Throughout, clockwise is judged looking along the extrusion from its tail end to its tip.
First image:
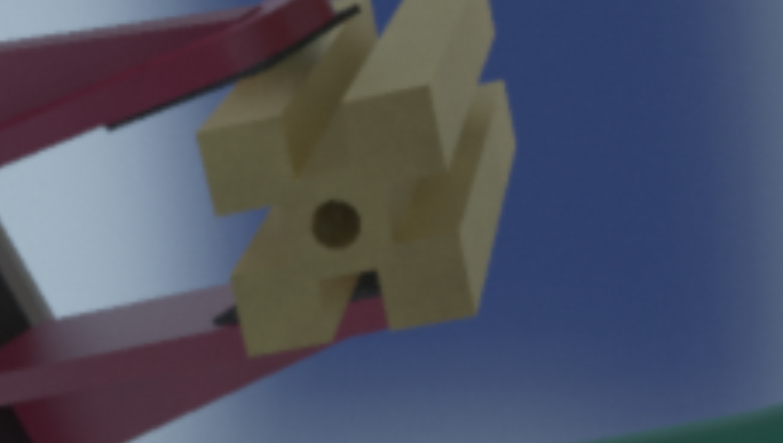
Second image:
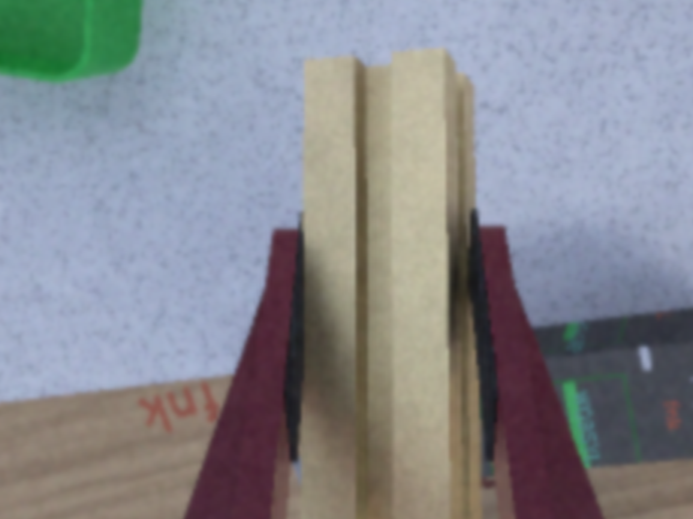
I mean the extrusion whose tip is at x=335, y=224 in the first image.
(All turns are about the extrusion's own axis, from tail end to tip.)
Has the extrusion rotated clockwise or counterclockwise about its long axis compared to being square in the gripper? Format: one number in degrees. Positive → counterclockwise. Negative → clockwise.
15.7

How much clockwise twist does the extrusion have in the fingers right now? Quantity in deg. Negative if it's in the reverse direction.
-15.7
